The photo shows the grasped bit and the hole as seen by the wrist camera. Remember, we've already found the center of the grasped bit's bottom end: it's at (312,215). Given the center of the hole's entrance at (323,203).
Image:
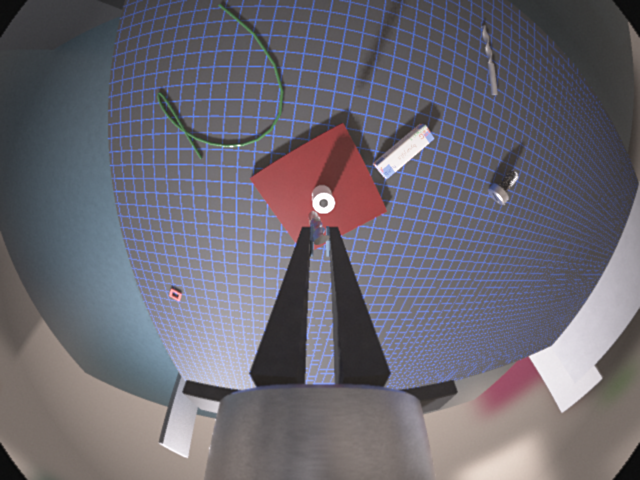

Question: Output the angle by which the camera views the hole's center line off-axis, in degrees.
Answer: 21°
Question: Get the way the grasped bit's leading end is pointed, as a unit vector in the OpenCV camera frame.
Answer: [-0.07, -0.23, 0.97]
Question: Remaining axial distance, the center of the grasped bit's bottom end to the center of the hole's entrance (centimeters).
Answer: Can't tell exactly from this far: about 0.90 to 3.90 cm. A closer look would settle it.
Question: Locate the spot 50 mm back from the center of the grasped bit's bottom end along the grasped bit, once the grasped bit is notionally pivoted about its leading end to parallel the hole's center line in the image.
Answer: (315,237)
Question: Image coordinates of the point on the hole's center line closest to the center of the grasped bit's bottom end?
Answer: (325,212)
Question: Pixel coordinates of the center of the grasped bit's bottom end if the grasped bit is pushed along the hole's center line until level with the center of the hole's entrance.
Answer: (312,206)
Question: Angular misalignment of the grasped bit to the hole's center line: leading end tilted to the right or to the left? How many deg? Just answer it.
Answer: Left, 3°
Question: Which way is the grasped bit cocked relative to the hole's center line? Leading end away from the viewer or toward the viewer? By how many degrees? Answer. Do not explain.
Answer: Away, 16°
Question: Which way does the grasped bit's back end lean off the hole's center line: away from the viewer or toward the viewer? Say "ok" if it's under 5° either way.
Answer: Toward
